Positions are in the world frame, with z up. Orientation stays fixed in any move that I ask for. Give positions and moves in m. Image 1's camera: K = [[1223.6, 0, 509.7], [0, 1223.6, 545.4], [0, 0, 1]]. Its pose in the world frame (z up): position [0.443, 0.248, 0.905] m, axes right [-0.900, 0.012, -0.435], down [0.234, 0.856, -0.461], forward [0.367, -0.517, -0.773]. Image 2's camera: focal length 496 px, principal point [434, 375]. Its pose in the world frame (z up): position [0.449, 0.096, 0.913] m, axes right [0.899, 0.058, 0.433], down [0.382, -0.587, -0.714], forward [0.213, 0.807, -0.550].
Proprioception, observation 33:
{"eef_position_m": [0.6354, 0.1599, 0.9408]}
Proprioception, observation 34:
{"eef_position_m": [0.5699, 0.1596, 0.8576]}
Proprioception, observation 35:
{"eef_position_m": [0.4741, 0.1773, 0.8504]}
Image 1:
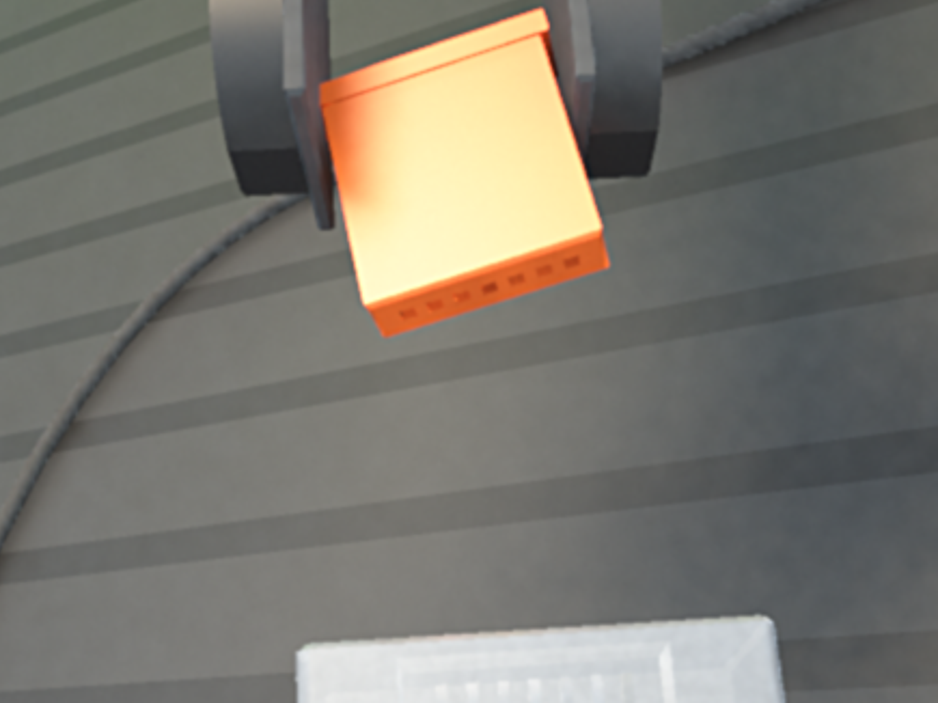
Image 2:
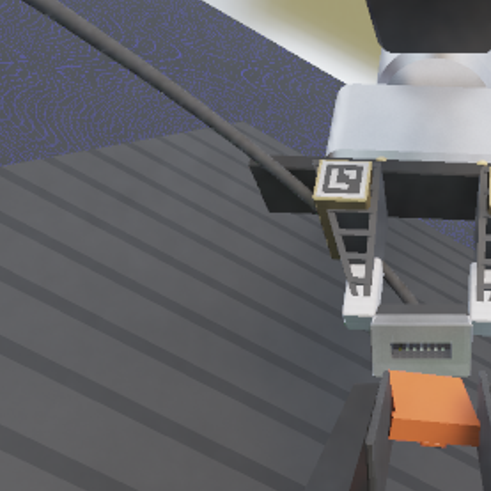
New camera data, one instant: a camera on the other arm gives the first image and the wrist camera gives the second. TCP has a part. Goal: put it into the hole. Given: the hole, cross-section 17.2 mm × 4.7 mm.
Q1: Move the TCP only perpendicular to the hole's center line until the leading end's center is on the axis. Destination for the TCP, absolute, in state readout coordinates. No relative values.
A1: [0.4739, 0.1768, 0.8483]

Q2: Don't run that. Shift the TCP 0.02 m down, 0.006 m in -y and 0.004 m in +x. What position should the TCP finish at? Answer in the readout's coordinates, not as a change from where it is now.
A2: [0.4781, 0.1713, 0.8304]
